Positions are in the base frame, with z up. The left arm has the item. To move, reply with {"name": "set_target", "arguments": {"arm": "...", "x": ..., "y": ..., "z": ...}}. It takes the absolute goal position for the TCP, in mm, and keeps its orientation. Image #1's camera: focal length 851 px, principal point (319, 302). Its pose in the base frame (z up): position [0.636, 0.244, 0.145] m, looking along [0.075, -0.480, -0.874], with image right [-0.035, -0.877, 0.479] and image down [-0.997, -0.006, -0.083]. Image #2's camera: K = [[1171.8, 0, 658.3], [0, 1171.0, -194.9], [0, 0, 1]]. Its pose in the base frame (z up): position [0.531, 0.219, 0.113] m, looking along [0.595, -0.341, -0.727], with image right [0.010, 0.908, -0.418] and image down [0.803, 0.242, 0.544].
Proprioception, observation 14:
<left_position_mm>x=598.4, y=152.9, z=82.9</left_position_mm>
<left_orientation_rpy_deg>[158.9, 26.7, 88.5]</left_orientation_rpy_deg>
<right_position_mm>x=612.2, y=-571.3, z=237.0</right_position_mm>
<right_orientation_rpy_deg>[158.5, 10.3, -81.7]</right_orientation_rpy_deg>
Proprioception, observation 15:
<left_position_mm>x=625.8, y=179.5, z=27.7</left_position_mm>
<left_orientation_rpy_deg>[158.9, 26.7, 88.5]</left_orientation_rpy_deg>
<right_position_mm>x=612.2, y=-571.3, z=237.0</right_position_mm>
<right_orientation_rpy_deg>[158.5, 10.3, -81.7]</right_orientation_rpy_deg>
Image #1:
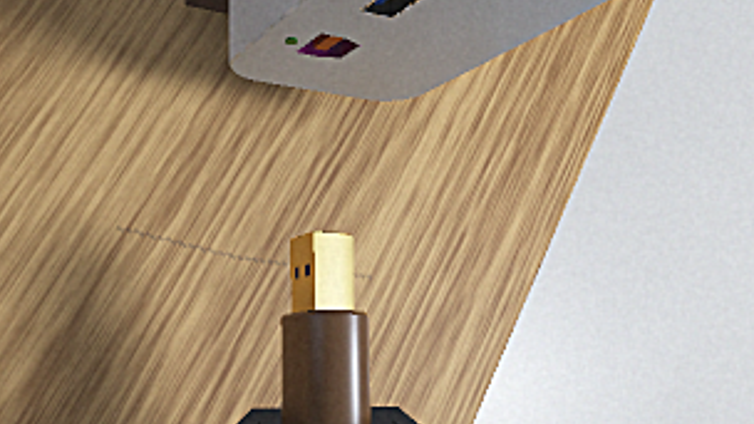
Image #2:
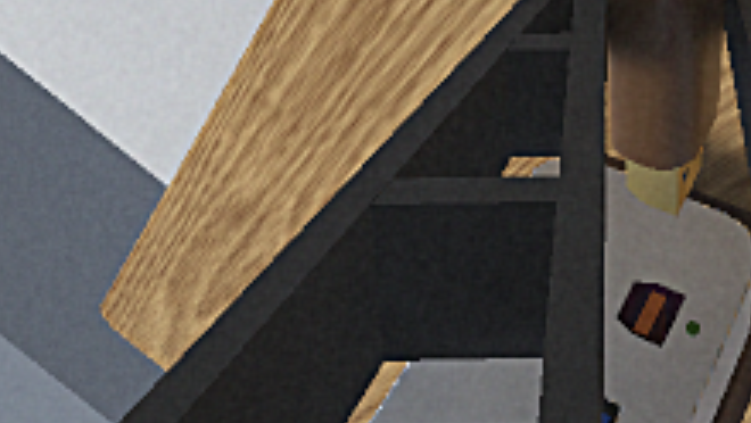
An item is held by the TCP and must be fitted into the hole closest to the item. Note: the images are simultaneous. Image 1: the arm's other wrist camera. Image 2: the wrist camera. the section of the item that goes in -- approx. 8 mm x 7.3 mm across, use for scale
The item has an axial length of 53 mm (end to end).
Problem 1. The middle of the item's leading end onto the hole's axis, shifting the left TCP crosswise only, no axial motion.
{"name": "set_target", "arguments": {"arm": "left", "x": 625.8, "y": 178.3, "z": 28.5}}
